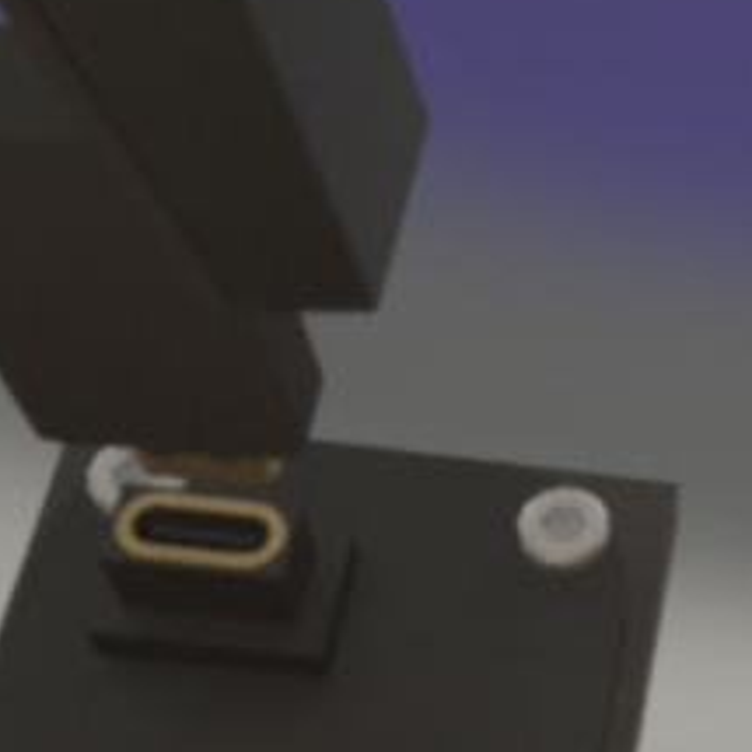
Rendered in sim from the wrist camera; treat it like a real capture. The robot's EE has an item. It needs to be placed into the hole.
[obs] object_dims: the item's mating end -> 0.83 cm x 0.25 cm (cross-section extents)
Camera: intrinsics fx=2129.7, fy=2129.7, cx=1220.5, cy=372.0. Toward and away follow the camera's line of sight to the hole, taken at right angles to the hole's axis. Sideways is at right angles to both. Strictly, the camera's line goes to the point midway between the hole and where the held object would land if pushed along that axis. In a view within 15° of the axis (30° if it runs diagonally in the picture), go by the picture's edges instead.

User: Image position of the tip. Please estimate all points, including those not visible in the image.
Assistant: (211, 465)

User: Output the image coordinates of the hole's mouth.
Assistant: (201, 530)

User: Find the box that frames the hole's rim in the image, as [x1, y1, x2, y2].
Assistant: [130, 504, 271, 555]

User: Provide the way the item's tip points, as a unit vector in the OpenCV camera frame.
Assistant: [-0.15, 0.53, 0.83]

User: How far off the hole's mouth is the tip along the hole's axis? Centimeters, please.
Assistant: 1.40 cm

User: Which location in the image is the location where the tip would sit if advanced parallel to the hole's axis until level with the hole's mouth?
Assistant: (249, 563)

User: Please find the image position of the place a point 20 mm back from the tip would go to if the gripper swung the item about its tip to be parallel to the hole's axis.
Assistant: (145, 290)

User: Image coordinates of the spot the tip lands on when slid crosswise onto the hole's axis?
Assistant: (160, 429)

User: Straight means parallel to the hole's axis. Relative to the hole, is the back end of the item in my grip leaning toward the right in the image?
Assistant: No

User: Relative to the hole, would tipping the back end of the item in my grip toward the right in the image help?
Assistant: Yes

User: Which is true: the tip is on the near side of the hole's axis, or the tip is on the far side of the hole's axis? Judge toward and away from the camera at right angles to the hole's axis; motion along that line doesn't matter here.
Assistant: Near side

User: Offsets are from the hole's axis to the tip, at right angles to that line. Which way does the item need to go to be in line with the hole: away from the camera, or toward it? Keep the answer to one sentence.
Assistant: It needs to go away from the camera.

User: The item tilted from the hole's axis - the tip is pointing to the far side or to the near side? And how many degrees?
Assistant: Near side, 3.0°

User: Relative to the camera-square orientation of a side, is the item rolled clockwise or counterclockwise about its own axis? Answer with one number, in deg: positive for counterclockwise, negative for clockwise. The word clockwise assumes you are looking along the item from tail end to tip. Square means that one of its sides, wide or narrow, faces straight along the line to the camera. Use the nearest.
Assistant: -34.0
